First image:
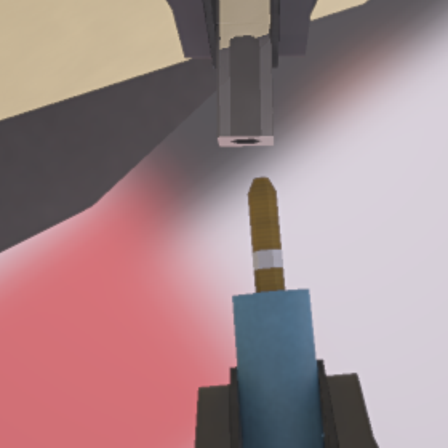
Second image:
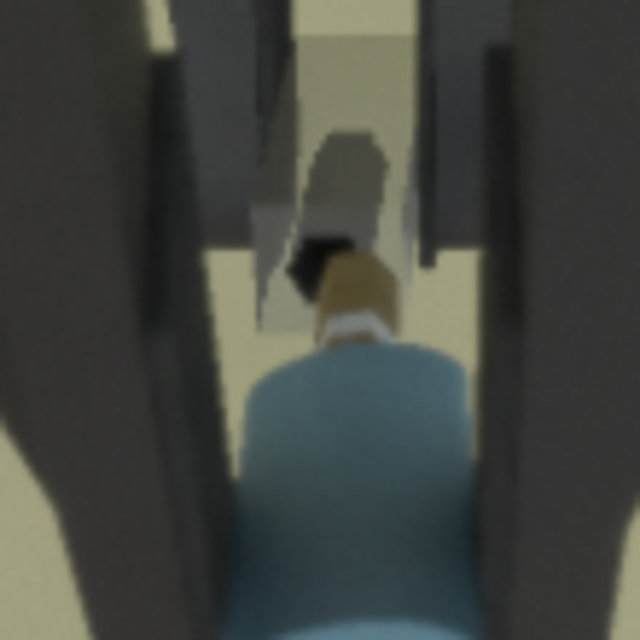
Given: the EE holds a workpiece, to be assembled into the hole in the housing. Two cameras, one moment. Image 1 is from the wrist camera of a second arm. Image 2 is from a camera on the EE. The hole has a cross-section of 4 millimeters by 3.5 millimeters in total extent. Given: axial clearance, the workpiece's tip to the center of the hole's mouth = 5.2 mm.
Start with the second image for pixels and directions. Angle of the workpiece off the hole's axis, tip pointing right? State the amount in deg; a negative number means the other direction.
-3
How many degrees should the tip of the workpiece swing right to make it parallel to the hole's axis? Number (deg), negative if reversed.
+3
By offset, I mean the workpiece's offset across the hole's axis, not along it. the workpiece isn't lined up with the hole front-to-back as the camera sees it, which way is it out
forward, toward the camera
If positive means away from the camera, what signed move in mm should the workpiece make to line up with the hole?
+2.6 mm
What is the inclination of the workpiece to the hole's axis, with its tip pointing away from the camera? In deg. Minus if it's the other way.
+3
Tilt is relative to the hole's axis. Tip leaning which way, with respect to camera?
Away from the camera.
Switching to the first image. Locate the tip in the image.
(260, 178)
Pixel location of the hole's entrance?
(245, 141)
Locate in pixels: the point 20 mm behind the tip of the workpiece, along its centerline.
(274, 344)
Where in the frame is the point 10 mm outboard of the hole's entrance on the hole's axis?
(247, 218)
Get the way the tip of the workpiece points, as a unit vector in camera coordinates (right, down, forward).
[-0.08, -0.95, 0.31]
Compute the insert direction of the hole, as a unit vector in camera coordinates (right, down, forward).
[-0.02, -0.96, 0.27]
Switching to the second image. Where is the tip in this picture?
(358, 270)
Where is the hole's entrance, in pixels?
(328, 271)
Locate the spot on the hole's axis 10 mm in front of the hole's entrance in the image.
(310, 360)
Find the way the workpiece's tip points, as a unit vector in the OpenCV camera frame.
[0.00, -0.49, 0.87]
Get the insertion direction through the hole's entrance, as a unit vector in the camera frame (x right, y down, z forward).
[0.07, -0.53, 0.85]
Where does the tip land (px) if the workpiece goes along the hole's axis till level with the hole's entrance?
(366, 226)
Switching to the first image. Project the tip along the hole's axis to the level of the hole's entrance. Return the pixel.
(260, 137)
